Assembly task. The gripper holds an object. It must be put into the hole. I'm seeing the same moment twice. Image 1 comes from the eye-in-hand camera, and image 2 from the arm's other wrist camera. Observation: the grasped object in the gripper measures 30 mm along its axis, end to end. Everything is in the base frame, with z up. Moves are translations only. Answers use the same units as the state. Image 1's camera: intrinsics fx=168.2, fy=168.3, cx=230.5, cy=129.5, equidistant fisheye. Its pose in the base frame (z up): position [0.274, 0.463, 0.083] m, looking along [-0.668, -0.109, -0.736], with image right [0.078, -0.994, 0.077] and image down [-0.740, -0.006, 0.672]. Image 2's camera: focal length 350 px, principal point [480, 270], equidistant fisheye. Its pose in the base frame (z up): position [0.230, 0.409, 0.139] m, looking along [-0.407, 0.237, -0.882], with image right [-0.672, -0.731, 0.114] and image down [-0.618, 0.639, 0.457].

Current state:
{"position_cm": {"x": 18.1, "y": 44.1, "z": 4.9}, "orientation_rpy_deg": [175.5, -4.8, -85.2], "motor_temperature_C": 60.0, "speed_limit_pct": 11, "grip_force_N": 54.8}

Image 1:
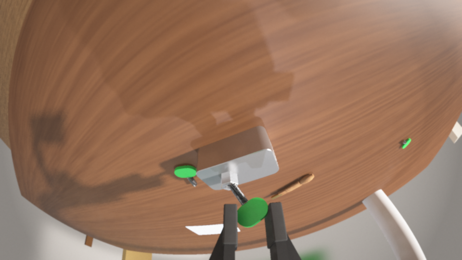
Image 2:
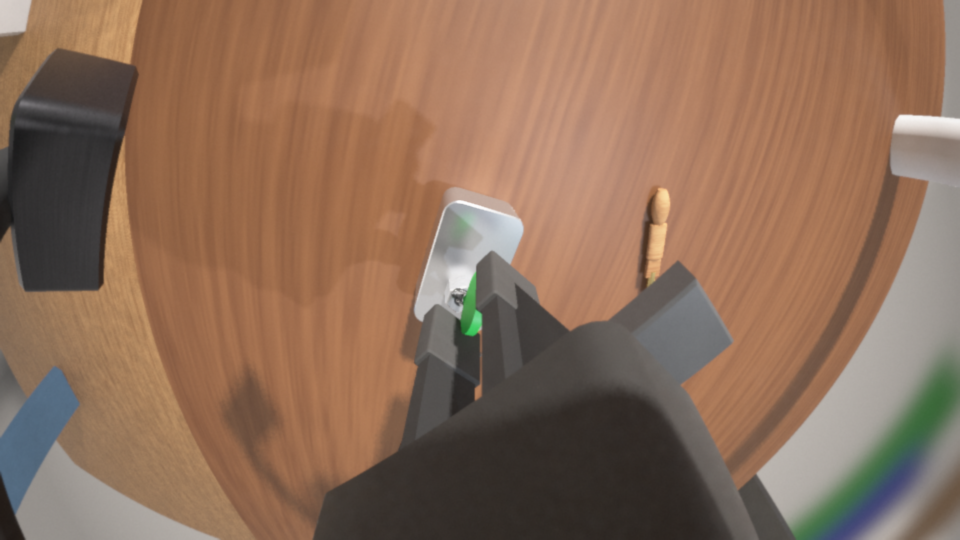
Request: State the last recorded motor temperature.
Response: 60.0 C

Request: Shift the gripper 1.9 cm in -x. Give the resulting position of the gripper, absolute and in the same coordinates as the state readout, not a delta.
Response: {"x": 16.2, "y": 44.1, "z": 4.9}
